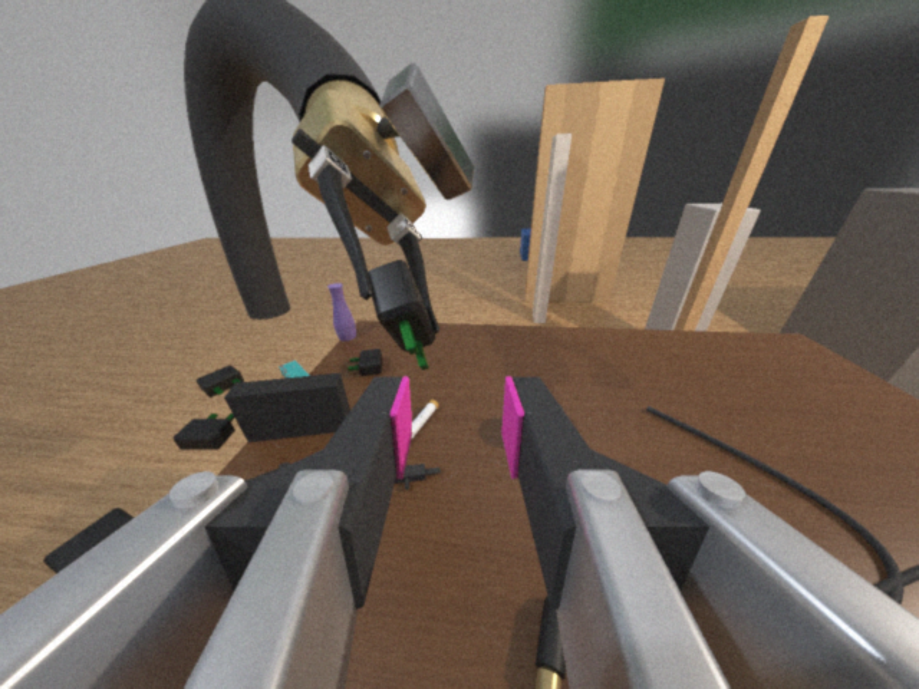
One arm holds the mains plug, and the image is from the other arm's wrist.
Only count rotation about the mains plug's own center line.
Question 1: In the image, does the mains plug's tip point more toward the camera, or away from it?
Toward
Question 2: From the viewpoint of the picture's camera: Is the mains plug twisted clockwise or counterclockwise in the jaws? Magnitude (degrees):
Clockwise, 26 degrees
